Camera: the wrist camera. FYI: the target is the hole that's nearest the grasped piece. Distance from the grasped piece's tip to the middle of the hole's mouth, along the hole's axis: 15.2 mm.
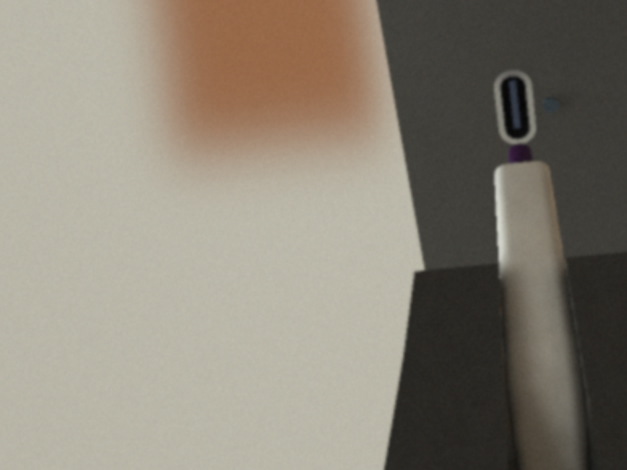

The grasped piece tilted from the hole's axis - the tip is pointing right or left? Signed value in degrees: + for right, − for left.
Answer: 0

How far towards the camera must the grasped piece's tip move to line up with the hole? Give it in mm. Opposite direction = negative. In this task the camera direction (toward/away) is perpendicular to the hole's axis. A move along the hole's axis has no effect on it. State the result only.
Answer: 0.0

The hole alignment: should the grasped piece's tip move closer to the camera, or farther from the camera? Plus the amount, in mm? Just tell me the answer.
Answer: 0.0 mm

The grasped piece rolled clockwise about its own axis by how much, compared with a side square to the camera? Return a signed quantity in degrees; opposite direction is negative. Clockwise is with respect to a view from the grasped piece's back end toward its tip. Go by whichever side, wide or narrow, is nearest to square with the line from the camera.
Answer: 0

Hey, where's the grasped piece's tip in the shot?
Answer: [522, 175]

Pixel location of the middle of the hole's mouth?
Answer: [515, 107]

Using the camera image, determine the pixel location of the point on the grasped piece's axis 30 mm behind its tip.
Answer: [545, 394]

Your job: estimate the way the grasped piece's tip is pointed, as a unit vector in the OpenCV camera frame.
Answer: [0.02, -0.45, 0.89]

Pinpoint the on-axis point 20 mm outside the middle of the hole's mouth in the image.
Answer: [525, 200]

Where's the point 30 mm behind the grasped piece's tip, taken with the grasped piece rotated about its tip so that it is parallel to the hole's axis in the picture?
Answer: [546, 394]

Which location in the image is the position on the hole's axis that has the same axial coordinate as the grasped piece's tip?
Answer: [522, 175]

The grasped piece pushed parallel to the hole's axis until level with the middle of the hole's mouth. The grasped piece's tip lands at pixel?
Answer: [515, 107]
